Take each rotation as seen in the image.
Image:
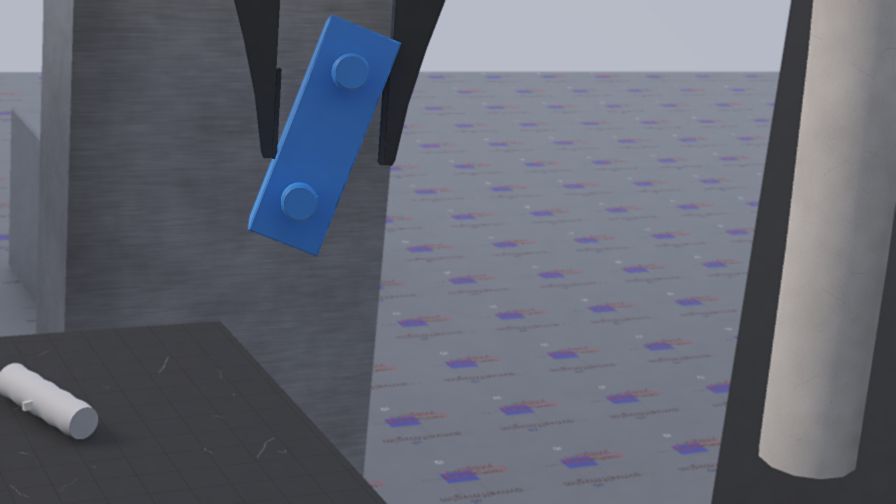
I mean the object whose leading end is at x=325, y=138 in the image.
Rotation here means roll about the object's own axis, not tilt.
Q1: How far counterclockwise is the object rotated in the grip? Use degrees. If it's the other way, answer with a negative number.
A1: -18

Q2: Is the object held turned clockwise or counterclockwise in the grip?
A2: clockwise
